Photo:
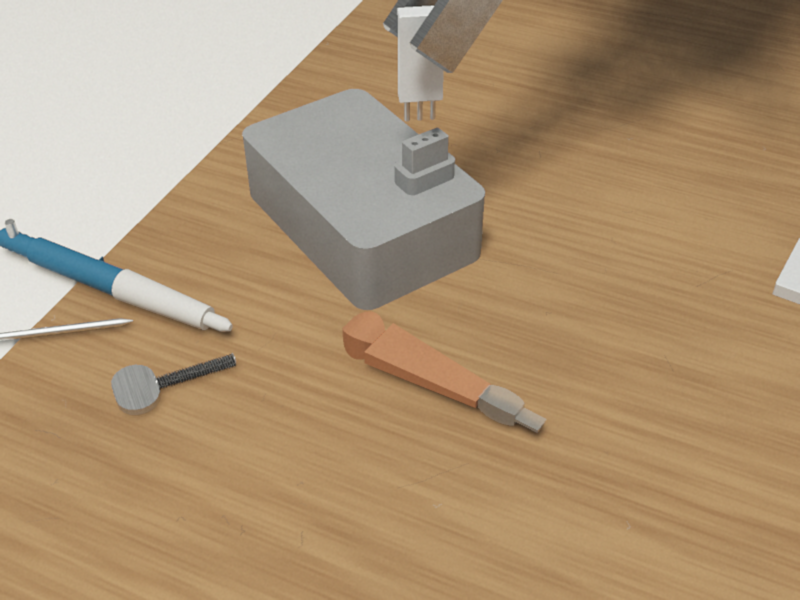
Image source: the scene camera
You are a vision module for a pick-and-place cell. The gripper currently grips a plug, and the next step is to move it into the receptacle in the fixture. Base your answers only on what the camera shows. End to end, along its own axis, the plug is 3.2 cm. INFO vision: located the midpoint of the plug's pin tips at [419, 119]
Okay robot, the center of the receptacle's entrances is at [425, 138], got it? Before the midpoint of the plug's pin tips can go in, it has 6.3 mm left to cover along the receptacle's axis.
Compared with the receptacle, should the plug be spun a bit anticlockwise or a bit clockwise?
anticlockwise

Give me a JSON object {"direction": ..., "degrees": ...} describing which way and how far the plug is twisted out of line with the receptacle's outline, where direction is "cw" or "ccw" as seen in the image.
{"direction": "cw", "degrees": 28}

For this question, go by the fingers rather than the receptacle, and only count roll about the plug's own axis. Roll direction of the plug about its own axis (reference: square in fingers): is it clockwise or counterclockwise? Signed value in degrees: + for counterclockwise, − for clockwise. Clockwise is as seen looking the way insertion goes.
-28

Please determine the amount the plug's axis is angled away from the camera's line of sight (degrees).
56°

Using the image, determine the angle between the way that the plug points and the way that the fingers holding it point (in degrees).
44°

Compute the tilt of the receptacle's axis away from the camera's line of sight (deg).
55°

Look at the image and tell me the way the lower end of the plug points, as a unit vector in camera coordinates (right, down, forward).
[0.00, 0.72, 0.69]

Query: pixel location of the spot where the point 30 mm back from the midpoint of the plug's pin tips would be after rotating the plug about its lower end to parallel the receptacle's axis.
[421, 18]

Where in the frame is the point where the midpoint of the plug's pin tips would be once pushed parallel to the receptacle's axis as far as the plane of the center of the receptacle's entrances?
[419, 138]

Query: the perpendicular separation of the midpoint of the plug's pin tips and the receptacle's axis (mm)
1.6 mm
